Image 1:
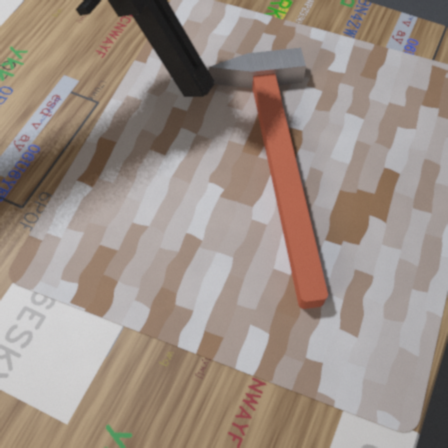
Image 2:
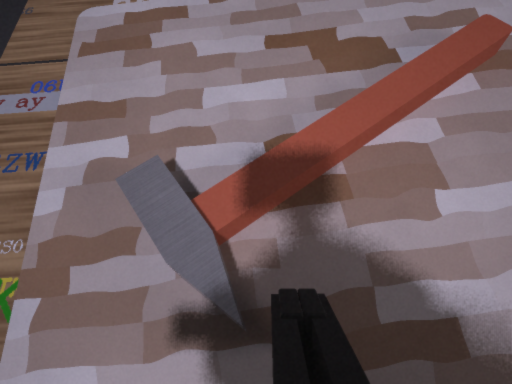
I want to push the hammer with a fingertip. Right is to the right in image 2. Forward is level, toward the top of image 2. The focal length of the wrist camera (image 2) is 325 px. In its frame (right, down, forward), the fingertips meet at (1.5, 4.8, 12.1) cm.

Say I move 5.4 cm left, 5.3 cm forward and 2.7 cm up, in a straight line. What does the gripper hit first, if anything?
The hammer
